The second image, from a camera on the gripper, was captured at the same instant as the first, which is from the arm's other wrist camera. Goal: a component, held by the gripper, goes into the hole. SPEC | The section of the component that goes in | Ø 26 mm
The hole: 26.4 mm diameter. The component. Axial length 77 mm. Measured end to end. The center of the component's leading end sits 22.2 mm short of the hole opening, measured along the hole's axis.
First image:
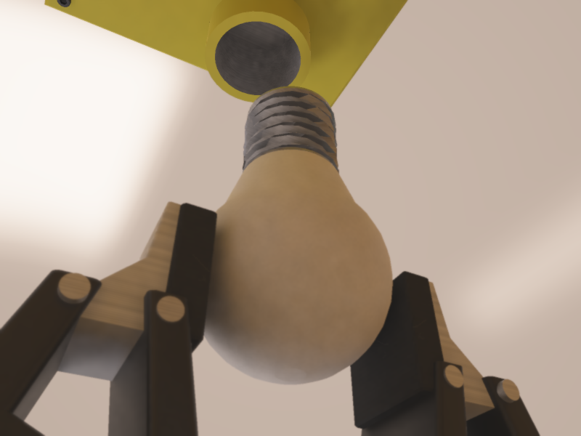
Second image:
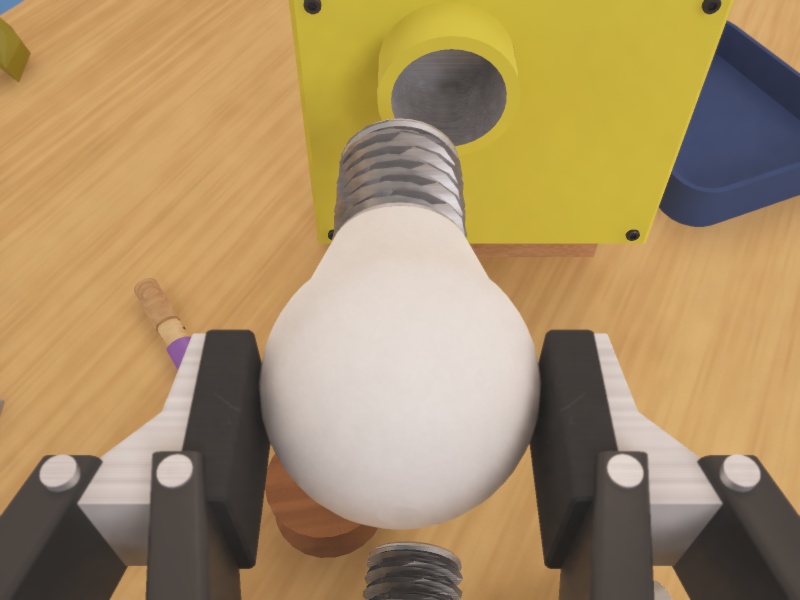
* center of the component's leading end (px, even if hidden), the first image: (290, 120)
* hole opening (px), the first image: (257, 60)
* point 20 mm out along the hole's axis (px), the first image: (255, 101)
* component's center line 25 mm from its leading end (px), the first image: (290, 183)
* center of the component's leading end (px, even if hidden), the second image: (400, 165)
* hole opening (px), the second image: (448, 100)
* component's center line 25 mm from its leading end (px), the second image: (400, 252)
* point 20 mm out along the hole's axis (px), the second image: (452, 157)
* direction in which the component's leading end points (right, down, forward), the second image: [0.00, -0.77, 0.64]
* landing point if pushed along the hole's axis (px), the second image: (400, 101)
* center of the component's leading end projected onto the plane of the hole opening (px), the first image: (290, 73)
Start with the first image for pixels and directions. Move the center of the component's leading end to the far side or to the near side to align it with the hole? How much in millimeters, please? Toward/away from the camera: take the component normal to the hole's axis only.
near side, 4.3 mm
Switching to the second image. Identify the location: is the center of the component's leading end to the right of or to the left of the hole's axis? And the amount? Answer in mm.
left, 11.1 mm
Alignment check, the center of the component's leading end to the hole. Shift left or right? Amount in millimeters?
right, 11.1 mm
